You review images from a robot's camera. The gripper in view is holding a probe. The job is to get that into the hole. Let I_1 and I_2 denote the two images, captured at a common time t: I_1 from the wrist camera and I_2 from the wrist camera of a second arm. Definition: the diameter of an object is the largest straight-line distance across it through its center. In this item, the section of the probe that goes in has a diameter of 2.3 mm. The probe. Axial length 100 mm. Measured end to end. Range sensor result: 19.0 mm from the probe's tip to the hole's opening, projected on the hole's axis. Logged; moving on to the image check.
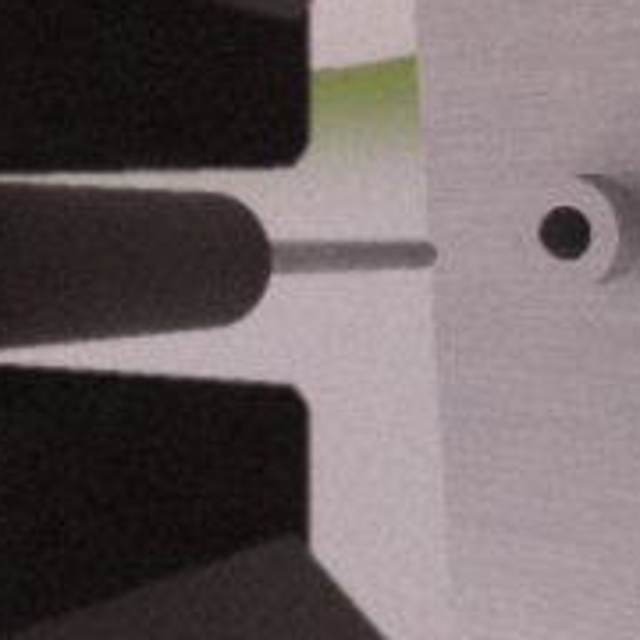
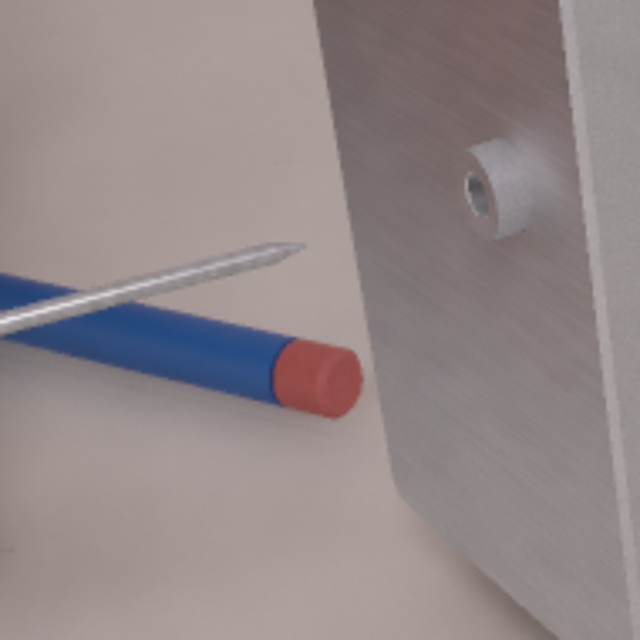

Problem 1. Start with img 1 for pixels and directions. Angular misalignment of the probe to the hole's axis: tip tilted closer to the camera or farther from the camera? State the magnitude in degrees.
Farther, 19 deg
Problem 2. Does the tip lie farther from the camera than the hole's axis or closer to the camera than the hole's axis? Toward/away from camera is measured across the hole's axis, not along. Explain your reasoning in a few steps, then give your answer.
Img 1: tip at [436, 254], hole at [564, 232]
Img 2: tip at [307, 244], hole at [476, 196]
Let g be the gap along the axis, d the offset away from img 1's camera, and s the offset downward in img 1
s ≈ 0.6 mm
In img 1 it looks 9.3 mm out along the axis: 0.54 g + 0.84 d = 9.3
In img 2 it looks 18.1 mm out along the axis: 0.93 g - 0.35 d - 0.12 s = 18.1
Solving: g = 19.1 mm, d = -1.2 mm
Answer: Closer
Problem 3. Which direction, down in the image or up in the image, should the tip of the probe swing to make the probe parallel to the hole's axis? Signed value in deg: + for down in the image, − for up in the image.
-2
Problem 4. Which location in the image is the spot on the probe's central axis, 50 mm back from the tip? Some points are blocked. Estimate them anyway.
[119, 262]
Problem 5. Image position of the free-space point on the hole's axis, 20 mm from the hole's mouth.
[414, 249]
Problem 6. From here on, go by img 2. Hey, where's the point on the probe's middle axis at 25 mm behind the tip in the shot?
[74, 304]
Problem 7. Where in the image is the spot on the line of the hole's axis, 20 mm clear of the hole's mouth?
[304, 255]
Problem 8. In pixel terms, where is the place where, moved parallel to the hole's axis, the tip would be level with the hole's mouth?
[470, 188]
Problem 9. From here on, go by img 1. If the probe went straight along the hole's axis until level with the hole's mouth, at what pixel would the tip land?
[577, 237]
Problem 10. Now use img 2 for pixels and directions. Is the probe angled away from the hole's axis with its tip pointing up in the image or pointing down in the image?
Down
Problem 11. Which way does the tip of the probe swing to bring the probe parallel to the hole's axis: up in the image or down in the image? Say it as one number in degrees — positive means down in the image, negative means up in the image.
-4
